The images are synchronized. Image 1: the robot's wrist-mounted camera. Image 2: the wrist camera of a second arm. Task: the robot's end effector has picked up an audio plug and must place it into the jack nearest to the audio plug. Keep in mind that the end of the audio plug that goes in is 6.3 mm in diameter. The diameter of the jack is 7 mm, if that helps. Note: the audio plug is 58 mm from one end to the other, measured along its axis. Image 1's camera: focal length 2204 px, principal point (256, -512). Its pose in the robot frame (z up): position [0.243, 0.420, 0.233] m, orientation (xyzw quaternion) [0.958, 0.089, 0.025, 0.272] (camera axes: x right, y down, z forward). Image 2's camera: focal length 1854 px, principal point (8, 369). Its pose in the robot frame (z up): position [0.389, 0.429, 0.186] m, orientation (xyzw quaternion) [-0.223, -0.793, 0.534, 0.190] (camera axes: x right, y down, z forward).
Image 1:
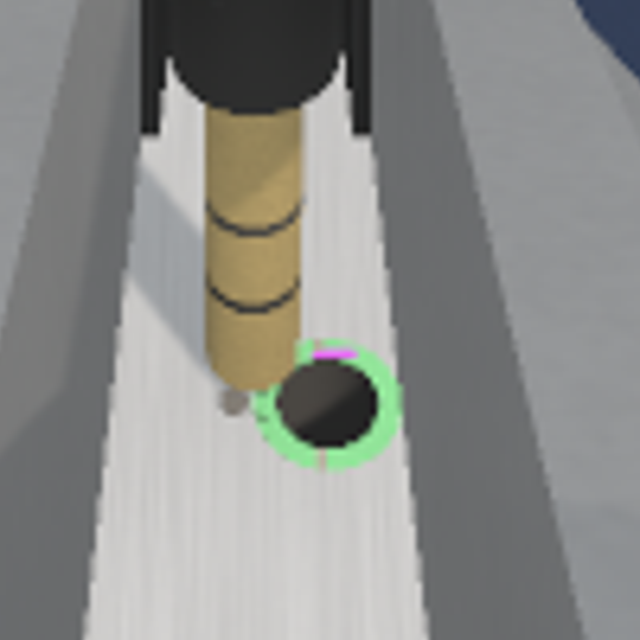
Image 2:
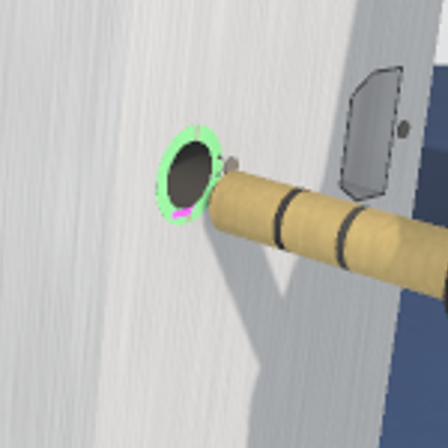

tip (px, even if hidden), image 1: (252, 358)
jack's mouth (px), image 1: (327, 403)
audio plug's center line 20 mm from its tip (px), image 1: (253, 160)
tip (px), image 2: (222, 198)
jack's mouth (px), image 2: (189, 175)
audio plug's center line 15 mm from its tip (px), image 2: (342, 234)
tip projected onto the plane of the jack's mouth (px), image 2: (218, 197)
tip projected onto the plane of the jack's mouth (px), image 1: (252, 363)
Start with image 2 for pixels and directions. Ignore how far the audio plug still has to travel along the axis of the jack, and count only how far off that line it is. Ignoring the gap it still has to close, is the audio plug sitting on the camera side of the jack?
No
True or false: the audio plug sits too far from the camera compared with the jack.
True
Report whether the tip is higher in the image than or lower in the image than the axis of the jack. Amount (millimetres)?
1.3 mm lower
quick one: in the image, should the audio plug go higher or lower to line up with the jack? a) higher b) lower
a
